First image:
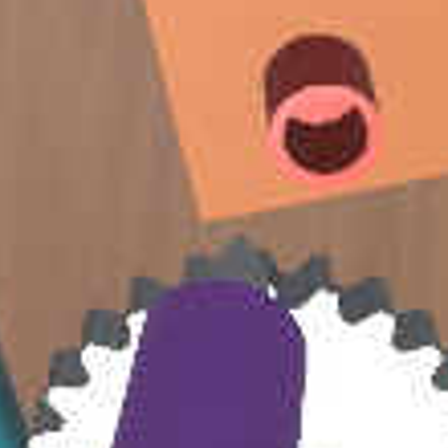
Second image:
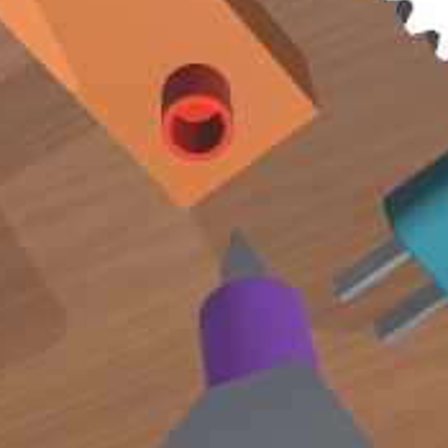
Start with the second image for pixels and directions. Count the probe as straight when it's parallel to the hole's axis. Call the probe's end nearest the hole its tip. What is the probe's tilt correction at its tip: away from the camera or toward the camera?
The tip needs 6.1° away from the camera.

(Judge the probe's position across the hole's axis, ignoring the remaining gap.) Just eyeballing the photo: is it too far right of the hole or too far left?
It's too far right.

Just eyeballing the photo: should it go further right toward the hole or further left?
It should go further left.

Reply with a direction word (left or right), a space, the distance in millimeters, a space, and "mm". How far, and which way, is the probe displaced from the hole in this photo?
right 4 mm

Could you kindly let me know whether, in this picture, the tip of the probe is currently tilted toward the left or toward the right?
The tip is tilted toward the left.

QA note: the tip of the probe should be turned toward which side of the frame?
Right

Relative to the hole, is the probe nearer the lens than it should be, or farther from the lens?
Farther

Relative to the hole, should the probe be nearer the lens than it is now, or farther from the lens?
Nearer

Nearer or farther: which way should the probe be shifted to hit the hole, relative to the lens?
Nearer
